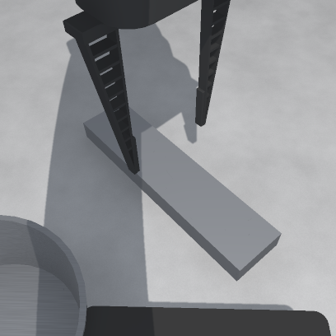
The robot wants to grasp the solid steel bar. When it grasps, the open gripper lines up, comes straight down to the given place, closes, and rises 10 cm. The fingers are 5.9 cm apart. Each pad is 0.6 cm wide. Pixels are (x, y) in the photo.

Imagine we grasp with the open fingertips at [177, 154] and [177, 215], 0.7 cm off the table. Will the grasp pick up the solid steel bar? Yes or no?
No
